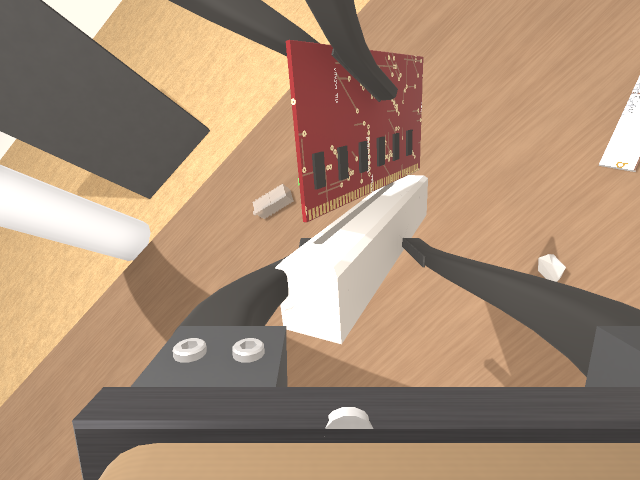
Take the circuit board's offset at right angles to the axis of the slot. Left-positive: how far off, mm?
-3.2 mm
